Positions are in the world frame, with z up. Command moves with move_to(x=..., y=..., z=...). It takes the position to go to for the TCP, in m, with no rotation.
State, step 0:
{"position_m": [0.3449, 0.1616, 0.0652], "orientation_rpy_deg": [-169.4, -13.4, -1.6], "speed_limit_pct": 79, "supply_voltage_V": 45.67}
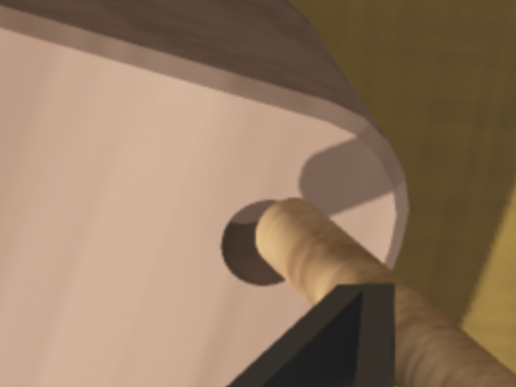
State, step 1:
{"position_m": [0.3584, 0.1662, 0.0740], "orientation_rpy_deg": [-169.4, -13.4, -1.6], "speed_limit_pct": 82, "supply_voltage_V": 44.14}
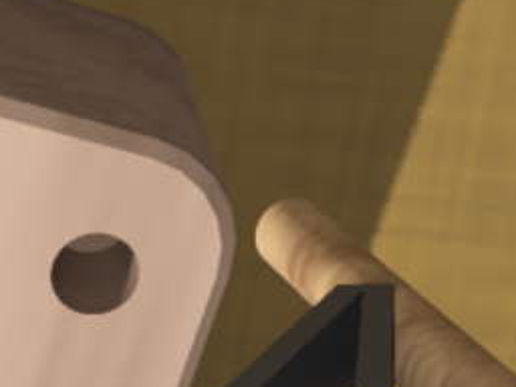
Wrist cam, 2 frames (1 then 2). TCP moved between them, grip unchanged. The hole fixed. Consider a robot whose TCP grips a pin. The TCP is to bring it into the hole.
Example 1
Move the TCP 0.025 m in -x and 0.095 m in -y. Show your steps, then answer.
Now at [0.3584, 0.1662, 0.0740]
Move by [-0.0250, -0.0950, 0.0000]
x: 0.3584 - 0.0250 = 0.3334
y: 0.1662 - 0.0950 = 0.0712
z: 0.0740 + 0.0000 = 0.0740
Answer: move_to(x=0.3334, y=0.0712, z=0.0740)
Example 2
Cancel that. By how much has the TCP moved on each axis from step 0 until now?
[0.0135, 0.0046, 0.0088]
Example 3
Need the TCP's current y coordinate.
0.1662
